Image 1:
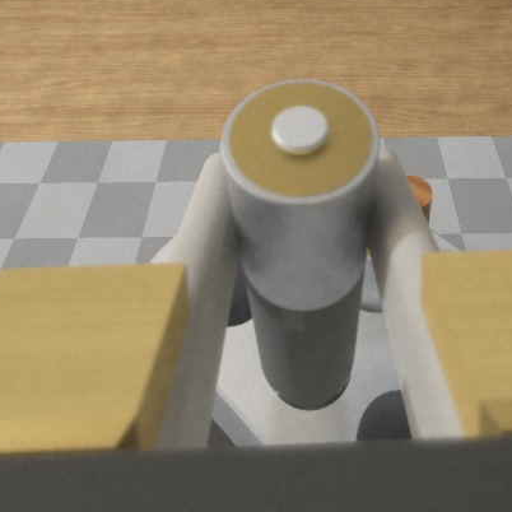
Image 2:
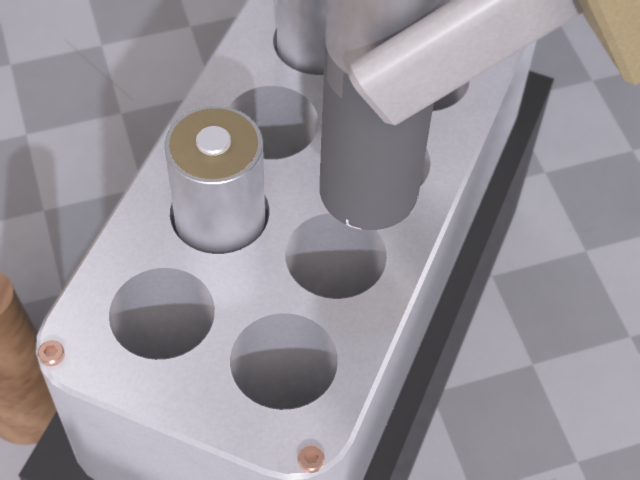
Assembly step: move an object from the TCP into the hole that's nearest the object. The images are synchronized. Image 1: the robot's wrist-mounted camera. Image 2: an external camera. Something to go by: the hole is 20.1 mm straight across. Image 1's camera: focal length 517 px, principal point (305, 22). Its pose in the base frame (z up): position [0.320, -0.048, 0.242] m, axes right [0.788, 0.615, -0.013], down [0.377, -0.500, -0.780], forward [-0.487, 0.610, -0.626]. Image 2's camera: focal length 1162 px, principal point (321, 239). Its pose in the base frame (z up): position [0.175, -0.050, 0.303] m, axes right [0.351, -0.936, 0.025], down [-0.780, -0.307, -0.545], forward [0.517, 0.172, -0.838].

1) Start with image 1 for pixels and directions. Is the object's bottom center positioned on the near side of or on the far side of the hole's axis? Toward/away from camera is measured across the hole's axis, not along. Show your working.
Image 1: bottom at (307, 350), hole at (309, 357)
Image 2: bottom at (369, 189), hole at (335, 254)
Let g be the gap along the axis, d the offset away from image 1's camera, and s the offset to the right in image 1
s ≈ -0.4 mm
In image 1 it looks 1.2 mm out along the axis: 0.32 g + 0.95 d = 1.2
In image 2 it looks 12.3 mm out along the axis: 0.53 g - 0.32 d + 0.78 s = 12.3
Solving: g = 20.4 mm, d = -5.6 mm
Answer: Near side
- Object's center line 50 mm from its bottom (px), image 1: (302, 205)
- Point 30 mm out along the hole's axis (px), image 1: (308, 297)
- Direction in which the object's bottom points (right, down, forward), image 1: [0.01, 0.78, 0.63]
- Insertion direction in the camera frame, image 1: [0.01, 0.78, 0.63]
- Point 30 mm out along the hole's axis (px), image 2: (341, 163)
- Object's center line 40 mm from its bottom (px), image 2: (384, 39)
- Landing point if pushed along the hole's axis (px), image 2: (362, 249)
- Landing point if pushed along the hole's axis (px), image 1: (308, 385)
